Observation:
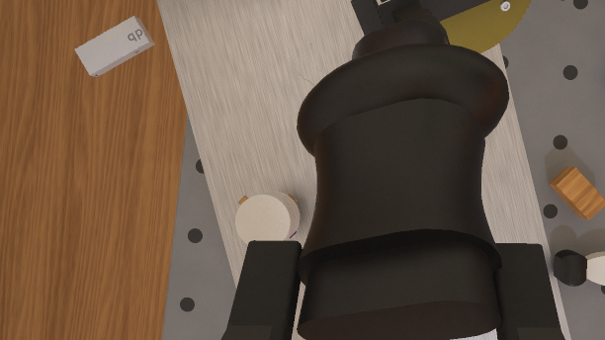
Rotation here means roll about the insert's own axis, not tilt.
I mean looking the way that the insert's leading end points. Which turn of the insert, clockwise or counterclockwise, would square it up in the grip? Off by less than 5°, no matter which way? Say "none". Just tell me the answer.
Clockwise
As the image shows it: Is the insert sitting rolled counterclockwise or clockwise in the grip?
Counterclockwise
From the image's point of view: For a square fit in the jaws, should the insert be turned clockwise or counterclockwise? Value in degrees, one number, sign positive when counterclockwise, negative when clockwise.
-23
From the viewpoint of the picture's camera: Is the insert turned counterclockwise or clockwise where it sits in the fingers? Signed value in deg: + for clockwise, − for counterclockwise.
-23
